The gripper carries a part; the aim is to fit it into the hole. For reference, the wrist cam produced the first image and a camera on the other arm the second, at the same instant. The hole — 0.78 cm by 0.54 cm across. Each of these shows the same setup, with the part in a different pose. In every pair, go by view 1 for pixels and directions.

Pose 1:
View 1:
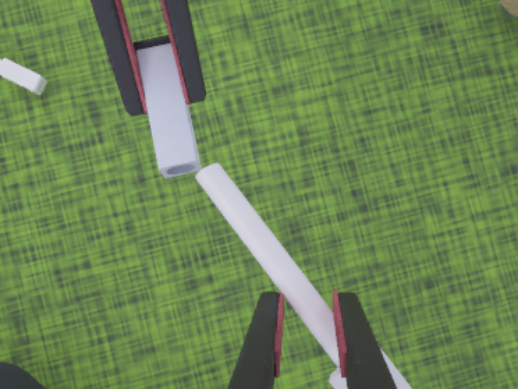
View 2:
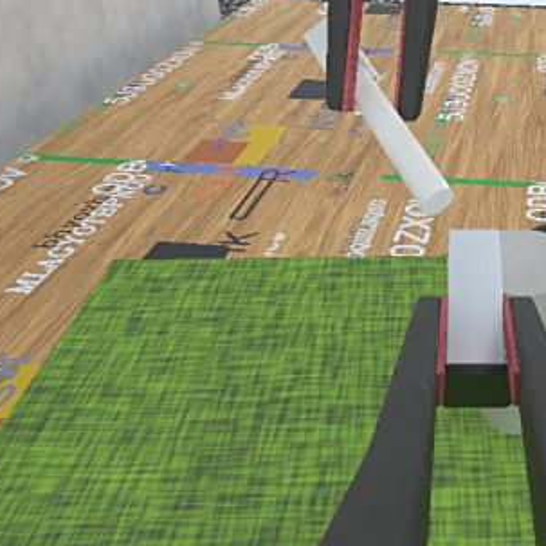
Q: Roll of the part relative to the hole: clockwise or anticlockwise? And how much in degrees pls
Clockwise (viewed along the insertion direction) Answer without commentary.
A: clockwise, 30 degrees
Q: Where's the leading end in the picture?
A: (207, 170)
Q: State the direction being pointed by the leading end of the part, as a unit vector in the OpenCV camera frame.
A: [-0.61, -0.78, 0.17]

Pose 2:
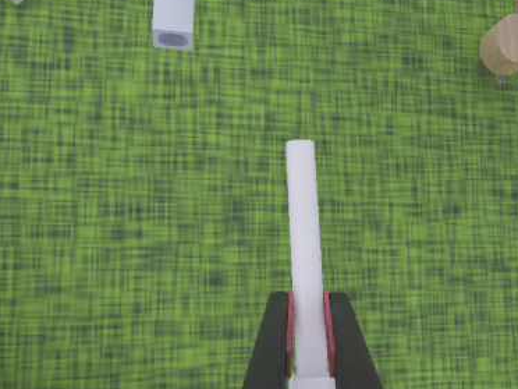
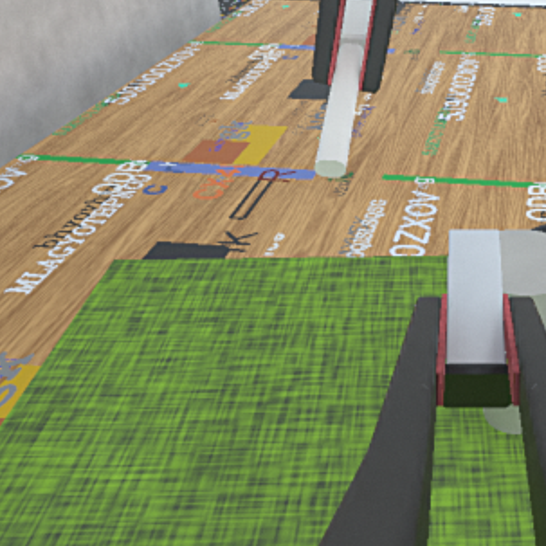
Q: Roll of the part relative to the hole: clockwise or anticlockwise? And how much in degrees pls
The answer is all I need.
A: anticlockwise, 6 degrees
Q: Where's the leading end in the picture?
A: (300, 144)
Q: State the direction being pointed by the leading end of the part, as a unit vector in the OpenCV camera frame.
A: [-0.05, -0.95, 0.29]

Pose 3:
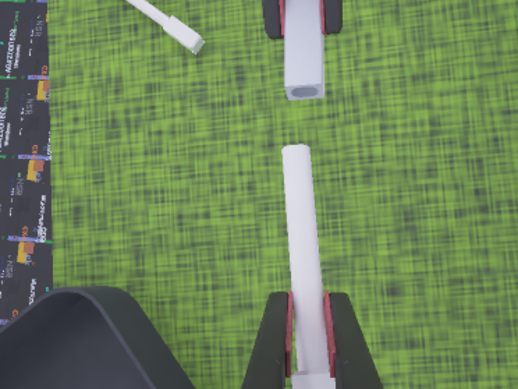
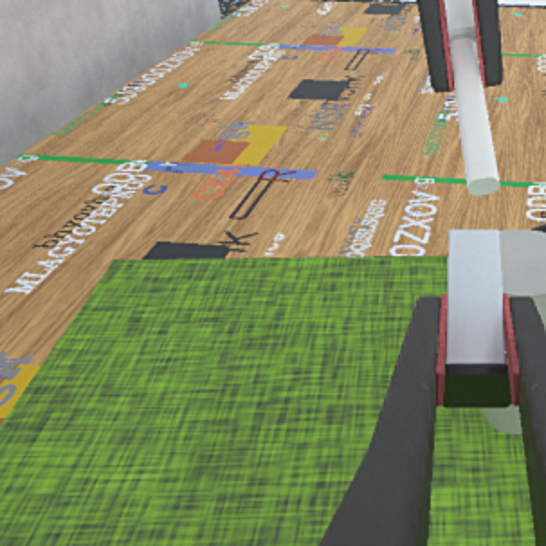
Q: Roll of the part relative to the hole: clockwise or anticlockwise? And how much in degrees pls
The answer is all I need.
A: clockwise, 8 degrees
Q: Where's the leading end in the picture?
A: (295, 149)
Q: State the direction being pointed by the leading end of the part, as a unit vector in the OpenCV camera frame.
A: [-0.07, -0.93, 0.37]

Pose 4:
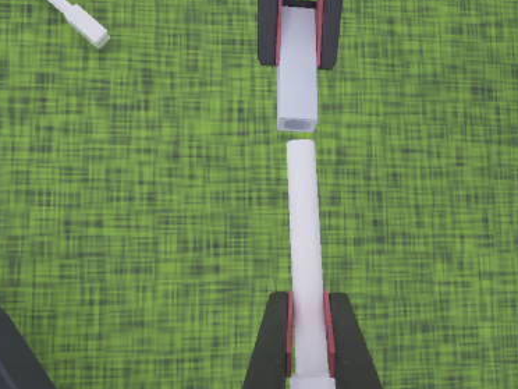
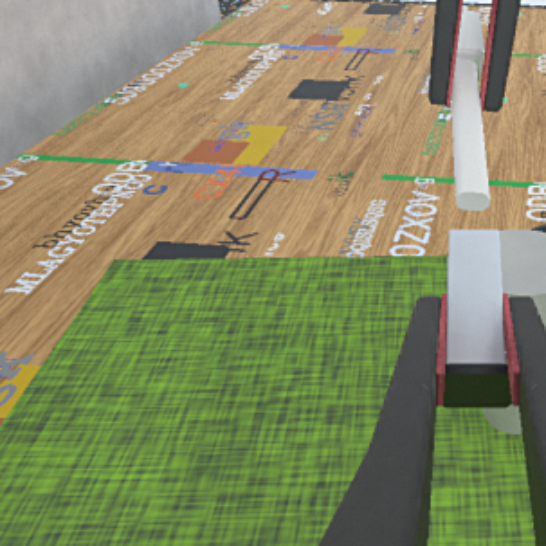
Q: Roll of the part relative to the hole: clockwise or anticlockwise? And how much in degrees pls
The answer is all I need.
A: anticlockwise, 8 degrees
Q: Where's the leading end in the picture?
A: (300, 143)
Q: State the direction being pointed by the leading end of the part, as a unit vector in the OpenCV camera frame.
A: [-0.05, -0.96, 0.29]
